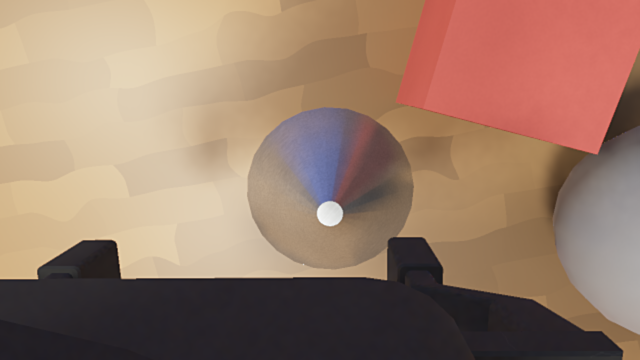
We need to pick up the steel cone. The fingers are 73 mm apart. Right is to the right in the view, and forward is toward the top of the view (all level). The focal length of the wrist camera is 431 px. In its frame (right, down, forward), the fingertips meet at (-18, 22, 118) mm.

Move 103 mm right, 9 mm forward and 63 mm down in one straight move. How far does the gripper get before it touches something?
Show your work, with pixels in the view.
Path of the gripper's tip: (252, 260) to (531, 180)
Height above the table: 60 mm to -3 mm
After 60 mm, a finger hits the ball at (570, 234).
Answer: About 60 mm
